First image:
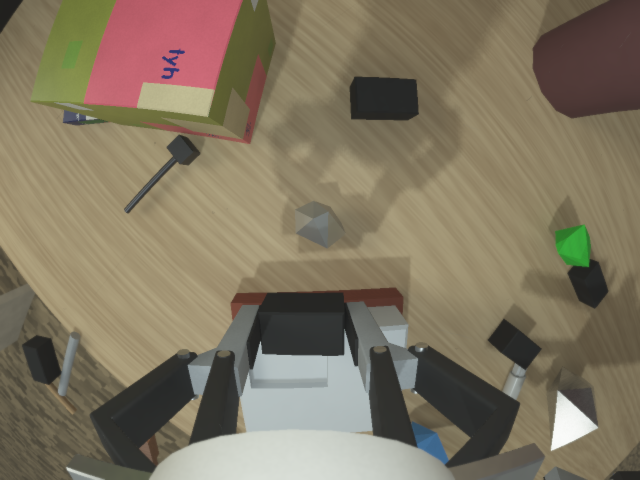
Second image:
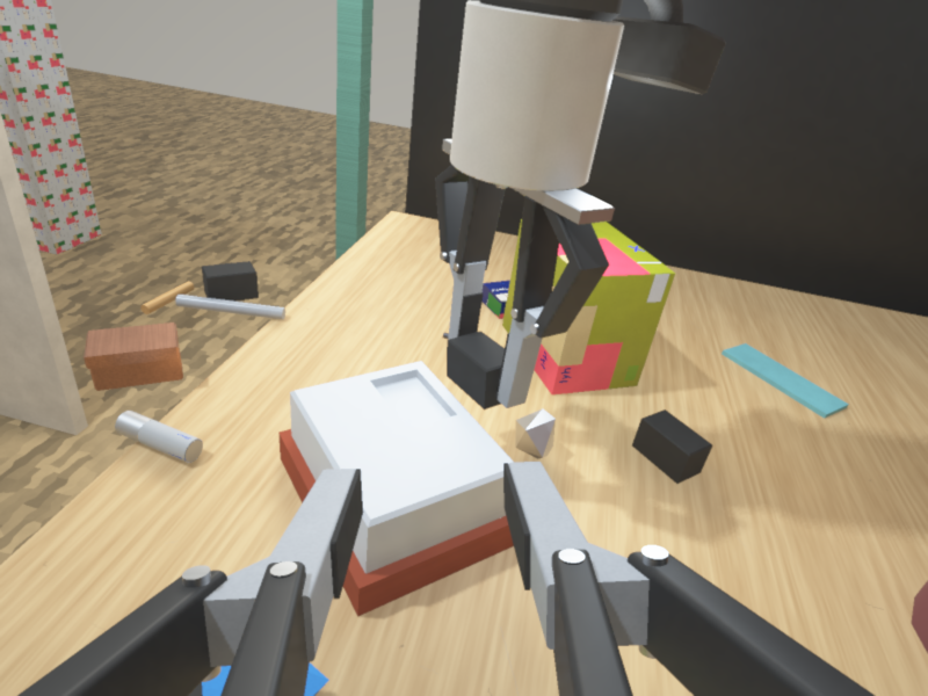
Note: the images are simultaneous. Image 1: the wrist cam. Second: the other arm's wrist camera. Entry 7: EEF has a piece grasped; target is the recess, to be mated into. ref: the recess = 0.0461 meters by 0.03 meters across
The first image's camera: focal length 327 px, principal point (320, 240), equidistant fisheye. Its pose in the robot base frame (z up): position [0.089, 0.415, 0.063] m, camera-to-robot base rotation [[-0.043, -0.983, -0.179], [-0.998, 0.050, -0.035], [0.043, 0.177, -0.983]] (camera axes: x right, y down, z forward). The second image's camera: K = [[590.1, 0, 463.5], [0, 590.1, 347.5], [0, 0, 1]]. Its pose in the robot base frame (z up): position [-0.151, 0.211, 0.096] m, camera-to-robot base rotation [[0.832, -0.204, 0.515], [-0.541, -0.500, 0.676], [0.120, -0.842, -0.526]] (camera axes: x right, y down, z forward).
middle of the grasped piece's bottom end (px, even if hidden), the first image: (306, 312)
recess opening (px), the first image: (287, 367)
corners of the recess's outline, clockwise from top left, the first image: (245, 345), (327, 344), (327, 387), (251, 388)
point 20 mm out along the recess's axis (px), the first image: (285, 387)
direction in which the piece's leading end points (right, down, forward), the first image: [0.05, -0.23, 0.97]
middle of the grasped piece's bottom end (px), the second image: (481, 388)
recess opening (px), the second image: (412, 397)
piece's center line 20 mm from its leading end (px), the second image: (483, 357)
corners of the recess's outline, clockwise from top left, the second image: (369, 380), (416, 369), (457, 414), (407, 429)
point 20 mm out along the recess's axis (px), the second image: (415, 366)
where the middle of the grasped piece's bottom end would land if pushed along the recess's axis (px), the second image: (480, 393)
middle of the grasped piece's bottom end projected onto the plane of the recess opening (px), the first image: (306, 309)
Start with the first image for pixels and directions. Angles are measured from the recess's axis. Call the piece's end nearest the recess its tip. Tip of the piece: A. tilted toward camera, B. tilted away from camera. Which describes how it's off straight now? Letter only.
A
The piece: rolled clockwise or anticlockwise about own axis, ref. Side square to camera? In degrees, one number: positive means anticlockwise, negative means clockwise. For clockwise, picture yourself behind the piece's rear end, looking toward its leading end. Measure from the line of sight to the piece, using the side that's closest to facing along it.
12
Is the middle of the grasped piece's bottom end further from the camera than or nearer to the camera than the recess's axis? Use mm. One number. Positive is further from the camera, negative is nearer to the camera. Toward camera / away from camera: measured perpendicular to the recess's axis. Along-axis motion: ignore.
-37.8
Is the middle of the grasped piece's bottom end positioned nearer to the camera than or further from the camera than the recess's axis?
nearer
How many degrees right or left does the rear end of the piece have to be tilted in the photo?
5° right.
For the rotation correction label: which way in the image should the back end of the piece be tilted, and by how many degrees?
Right, 5°
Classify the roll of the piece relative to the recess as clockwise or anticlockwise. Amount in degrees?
0°
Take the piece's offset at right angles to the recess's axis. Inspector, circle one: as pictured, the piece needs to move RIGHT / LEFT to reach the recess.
Left
